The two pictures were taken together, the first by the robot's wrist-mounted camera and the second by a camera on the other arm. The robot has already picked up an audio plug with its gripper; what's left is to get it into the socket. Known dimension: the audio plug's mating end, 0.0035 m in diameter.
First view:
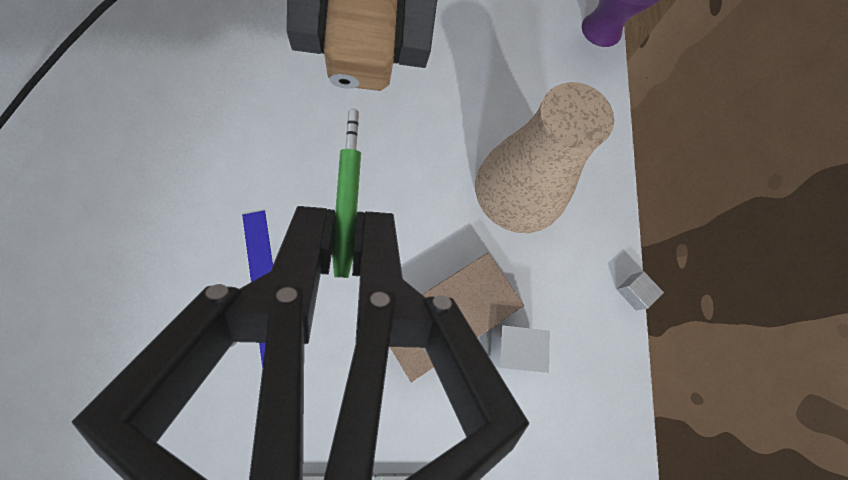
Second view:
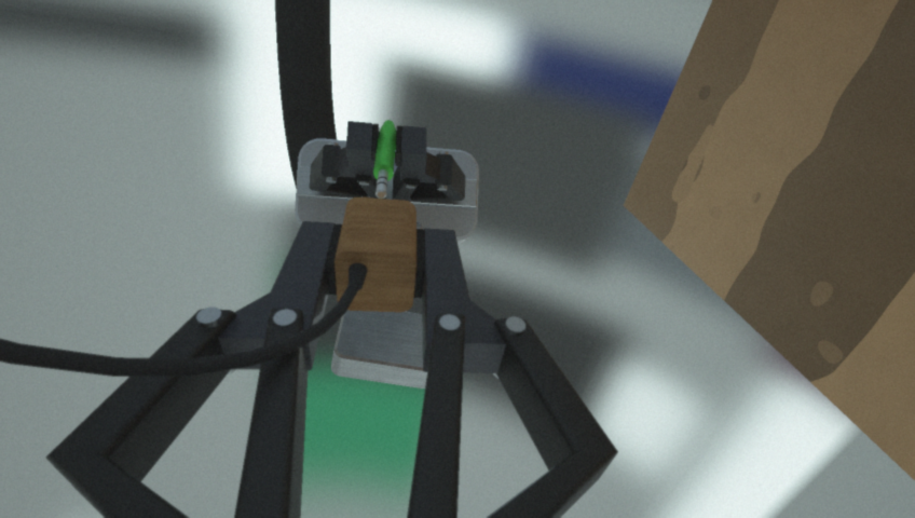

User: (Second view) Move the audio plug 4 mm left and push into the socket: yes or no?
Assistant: Yes. It's already straight, so go ahead.

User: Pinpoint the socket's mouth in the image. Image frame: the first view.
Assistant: (344, 81)

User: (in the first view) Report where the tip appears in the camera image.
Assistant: (353, 110)

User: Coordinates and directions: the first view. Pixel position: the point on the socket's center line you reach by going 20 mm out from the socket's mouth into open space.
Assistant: (339, 141)

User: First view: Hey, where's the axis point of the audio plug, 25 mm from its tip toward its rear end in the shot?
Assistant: (348, 185)

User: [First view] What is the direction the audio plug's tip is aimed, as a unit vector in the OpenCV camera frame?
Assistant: [0.05, -0.99, 0.11]

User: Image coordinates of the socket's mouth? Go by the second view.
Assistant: (367, 210)

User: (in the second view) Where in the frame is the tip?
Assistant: (381, 194)

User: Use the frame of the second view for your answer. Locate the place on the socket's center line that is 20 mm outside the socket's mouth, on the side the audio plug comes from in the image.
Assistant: (372, 177)

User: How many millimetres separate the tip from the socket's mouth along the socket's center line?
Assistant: 9 mm

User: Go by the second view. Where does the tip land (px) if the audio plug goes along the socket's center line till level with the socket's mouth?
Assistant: (379, 210)

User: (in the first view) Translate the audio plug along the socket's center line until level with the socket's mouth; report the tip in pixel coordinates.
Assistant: (355, 83)

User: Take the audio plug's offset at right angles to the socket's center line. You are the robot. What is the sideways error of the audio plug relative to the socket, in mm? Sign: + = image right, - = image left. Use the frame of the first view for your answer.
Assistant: +4 mm

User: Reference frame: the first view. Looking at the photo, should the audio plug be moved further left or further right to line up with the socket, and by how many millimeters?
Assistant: Further left, 4 mm
